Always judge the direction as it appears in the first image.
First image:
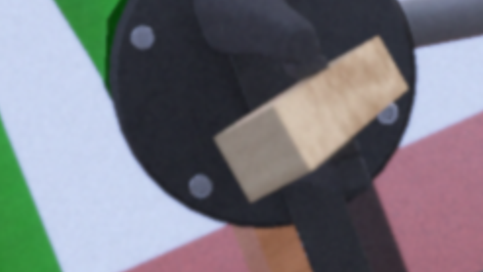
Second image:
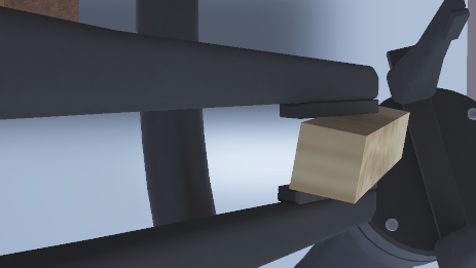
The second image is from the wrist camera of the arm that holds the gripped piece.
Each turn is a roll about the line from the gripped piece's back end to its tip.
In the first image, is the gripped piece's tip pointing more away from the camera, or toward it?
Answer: toward
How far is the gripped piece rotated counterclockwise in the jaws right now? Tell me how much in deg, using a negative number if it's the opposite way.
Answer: 9
